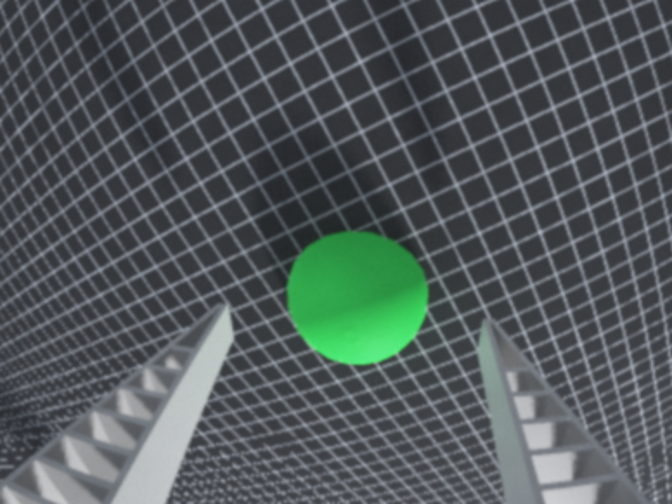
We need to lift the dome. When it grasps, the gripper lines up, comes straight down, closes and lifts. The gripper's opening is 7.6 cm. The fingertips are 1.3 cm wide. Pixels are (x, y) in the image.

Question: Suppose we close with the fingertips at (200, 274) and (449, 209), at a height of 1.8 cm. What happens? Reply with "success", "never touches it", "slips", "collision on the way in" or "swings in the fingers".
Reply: never touches it
